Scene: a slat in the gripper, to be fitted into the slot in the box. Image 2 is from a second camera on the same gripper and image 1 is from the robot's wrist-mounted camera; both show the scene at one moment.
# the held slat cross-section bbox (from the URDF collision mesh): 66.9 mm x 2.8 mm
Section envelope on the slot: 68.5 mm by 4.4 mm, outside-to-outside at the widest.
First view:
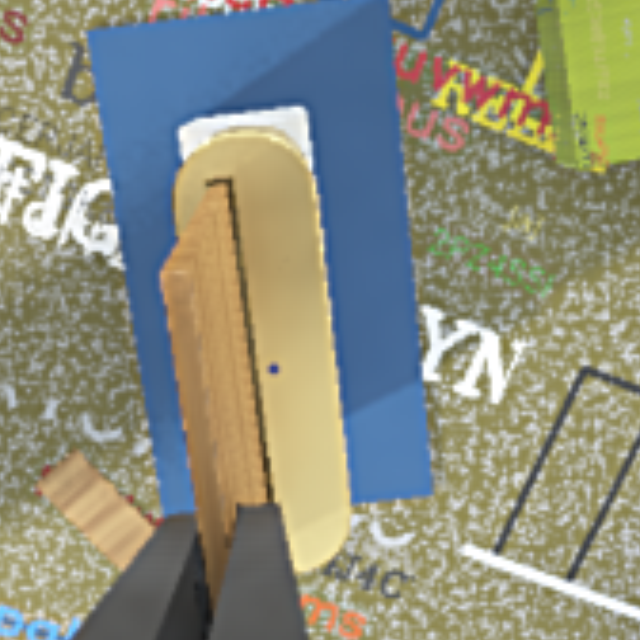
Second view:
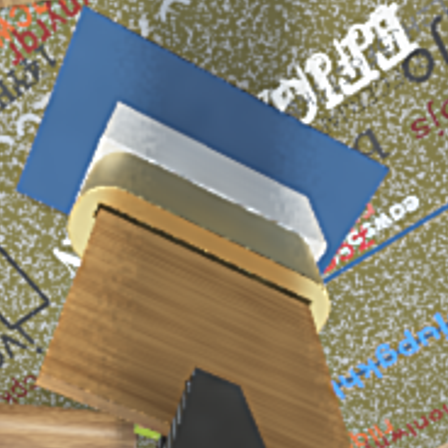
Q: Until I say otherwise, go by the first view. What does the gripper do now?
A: It's lined up and straight, so guide it straight in.
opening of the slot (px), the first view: (244, 372)
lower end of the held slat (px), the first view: (243, 375)
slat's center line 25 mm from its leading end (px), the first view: (239, 416)
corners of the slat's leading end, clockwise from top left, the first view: (209, 186), (226, 184), (273, 547), (258, 549)
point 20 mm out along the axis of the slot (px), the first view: (240, 403)
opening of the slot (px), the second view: (206, 260)
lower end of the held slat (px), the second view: (206, 263)
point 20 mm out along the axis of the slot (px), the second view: (207, 289)
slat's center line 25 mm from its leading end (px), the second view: (207, 301)
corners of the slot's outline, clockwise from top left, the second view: (99, 202), (312, 301), (304, 313), (93, 216)
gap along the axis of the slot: 2.3 mm
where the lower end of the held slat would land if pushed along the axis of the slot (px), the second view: (206, 260)
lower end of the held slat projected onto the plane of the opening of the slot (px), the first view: (243, 372)
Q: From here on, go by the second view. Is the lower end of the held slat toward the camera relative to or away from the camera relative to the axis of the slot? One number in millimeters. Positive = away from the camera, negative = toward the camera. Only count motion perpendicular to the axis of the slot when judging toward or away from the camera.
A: -0.1
